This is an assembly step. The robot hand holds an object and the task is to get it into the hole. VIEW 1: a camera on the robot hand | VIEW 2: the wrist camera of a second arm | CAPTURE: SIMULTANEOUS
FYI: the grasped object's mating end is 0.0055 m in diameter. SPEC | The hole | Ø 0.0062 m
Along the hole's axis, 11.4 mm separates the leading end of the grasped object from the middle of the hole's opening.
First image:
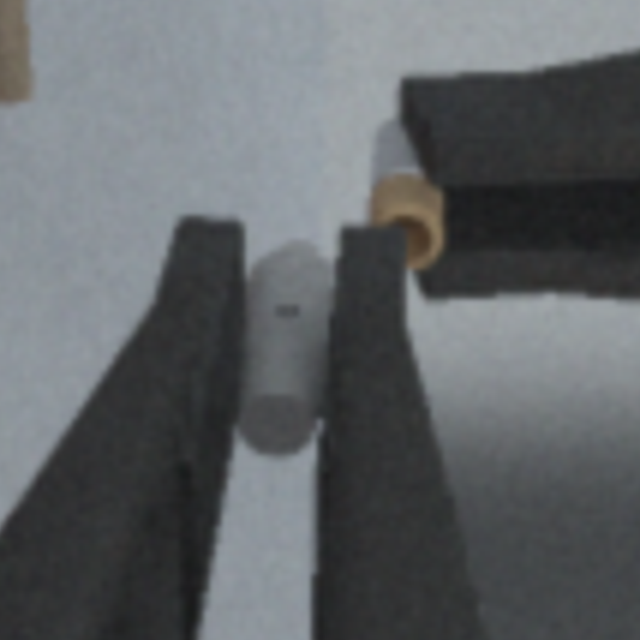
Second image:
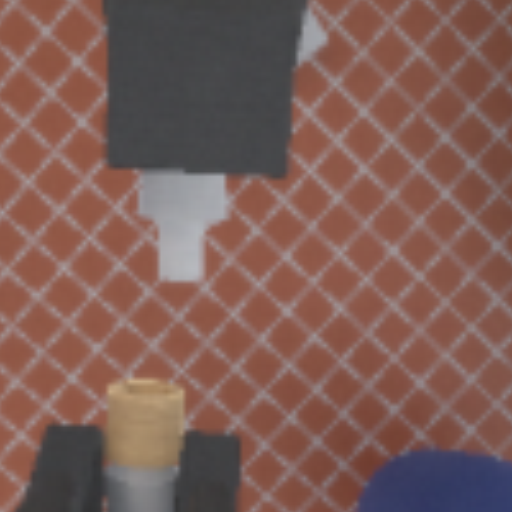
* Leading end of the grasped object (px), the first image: (300, 259)
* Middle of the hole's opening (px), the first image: (405, 238)
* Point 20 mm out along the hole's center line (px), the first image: (403, 325)
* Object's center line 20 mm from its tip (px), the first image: (286, 354)
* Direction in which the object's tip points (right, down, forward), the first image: [0.01, -0.49, 0.87]
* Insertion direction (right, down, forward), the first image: [0.01, -0.49, 0.87]
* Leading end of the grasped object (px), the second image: (179, 277)
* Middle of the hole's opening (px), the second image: (146, 387)
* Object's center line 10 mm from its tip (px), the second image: (182, 196)
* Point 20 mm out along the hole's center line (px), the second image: (152, 217)
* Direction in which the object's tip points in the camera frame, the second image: [-0.06, 0.95, 0.29]
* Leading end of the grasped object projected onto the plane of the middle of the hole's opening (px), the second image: (175, 367)
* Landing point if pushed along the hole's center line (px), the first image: (307, 212)

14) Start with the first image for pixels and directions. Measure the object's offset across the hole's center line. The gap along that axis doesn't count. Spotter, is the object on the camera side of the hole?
Yes

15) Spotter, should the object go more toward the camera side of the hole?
No
